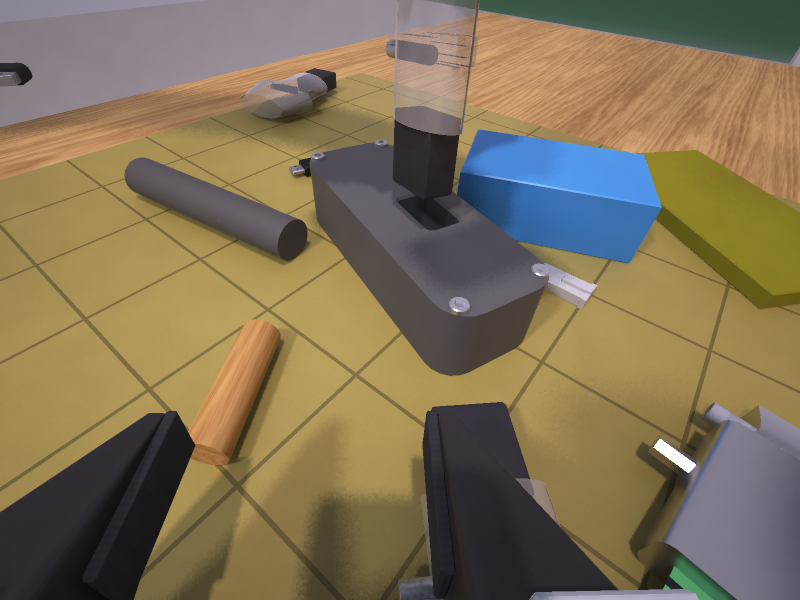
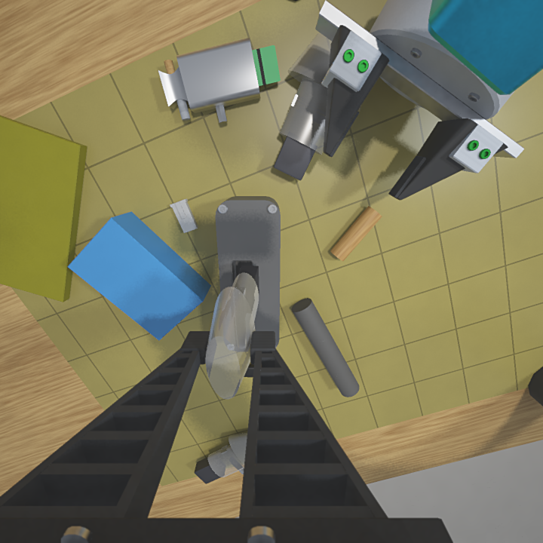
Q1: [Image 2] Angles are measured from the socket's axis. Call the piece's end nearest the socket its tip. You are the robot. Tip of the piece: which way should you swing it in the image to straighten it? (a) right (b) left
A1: b

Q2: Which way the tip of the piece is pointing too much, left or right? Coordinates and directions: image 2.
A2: It points too much to the right.

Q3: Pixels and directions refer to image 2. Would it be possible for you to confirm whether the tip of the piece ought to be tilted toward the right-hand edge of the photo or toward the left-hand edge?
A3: It ought to be tilted toward the left-hand edge.

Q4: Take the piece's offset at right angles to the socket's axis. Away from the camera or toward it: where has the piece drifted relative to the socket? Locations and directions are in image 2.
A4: Toward it

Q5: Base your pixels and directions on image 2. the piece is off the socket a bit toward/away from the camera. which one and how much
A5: toward, 5.4 mm

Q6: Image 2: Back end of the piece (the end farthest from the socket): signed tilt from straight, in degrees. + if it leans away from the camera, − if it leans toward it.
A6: 8°

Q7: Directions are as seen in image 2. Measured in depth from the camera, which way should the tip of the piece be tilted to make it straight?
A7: Away from the camera

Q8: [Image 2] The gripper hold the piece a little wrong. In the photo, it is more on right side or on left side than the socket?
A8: Right side
